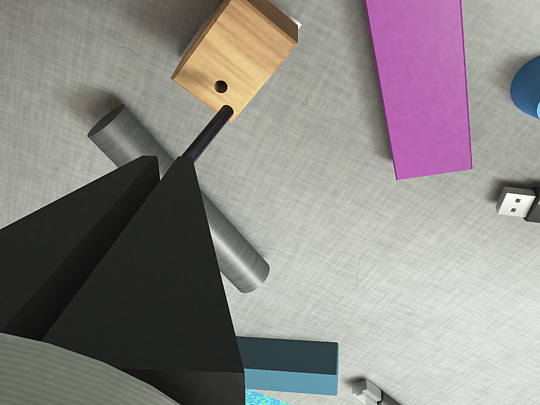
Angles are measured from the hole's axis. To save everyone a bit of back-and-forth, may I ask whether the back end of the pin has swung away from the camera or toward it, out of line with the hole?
Away
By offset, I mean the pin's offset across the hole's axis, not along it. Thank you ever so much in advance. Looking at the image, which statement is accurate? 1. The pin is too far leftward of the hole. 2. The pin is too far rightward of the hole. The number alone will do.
2
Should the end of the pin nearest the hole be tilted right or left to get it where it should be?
left
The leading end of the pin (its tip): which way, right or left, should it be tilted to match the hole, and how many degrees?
Left, 15°
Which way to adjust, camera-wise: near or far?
Near.
